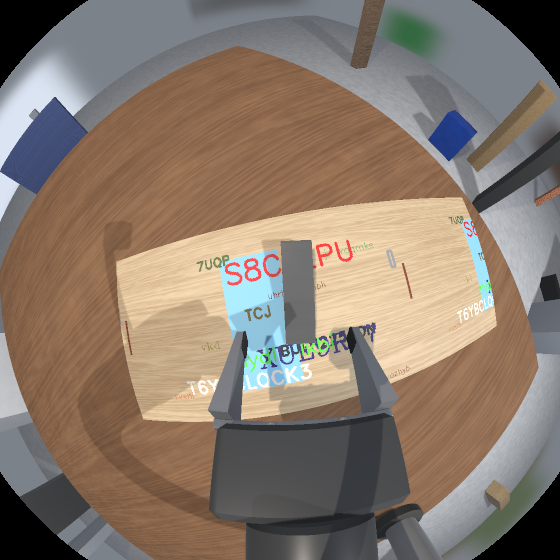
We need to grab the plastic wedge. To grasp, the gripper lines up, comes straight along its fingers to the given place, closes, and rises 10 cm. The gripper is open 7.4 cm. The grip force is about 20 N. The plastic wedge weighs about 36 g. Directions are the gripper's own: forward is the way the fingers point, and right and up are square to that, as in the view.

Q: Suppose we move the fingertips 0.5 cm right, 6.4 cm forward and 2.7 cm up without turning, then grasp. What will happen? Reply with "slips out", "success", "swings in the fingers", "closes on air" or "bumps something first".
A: closes on air

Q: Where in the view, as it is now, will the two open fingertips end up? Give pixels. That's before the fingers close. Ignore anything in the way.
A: [257, 259] and [340, 257]

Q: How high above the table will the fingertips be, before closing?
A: 3.5 cm
